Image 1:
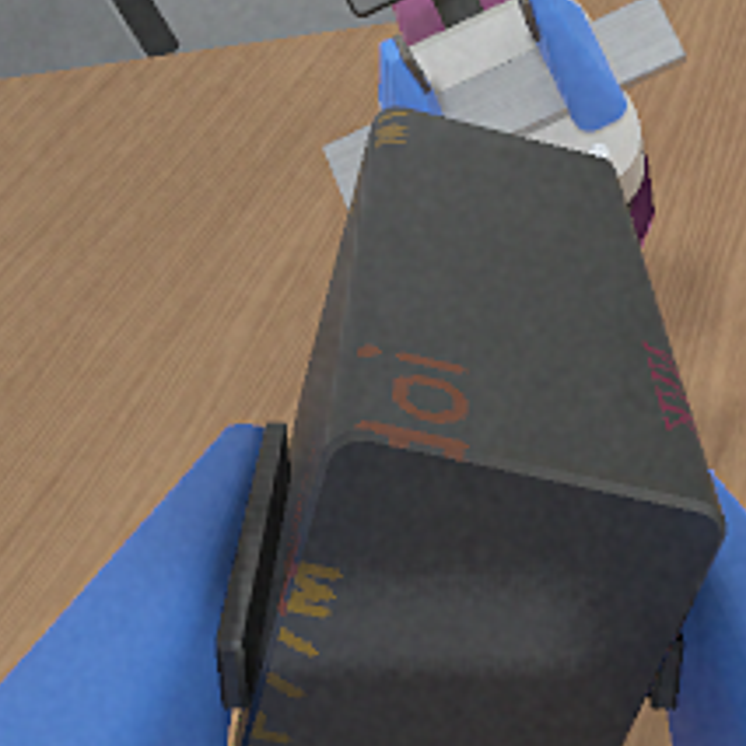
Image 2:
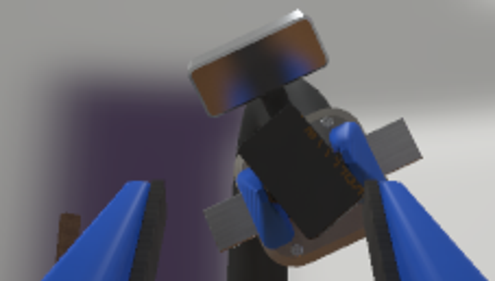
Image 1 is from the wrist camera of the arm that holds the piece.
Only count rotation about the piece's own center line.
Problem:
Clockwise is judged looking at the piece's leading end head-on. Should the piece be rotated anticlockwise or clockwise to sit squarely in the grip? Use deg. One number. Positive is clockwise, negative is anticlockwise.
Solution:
15
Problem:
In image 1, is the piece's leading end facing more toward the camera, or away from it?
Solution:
Away
